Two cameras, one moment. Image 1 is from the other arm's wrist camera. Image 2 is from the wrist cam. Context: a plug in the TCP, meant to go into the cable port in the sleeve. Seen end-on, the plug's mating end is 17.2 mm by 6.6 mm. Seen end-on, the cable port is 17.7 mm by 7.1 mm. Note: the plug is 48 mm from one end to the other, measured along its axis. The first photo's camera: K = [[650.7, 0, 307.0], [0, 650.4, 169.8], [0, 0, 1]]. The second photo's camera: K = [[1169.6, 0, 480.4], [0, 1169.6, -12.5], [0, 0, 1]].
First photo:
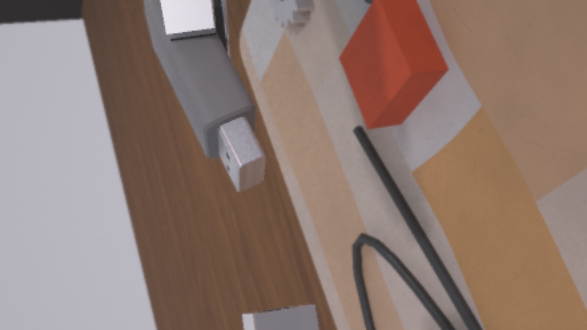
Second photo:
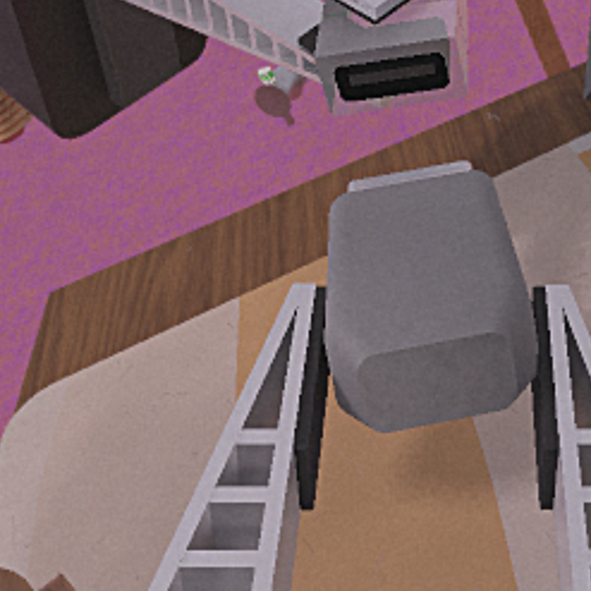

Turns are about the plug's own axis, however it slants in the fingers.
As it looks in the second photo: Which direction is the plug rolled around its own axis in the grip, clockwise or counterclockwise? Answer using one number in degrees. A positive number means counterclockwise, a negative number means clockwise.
9
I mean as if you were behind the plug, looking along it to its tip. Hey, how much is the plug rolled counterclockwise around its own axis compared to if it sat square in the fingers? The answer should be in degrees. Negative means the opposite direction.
9
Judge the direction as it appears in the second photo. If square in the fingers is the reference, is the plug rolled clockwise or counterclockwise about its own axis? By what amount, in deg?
counterclockwise, 9°
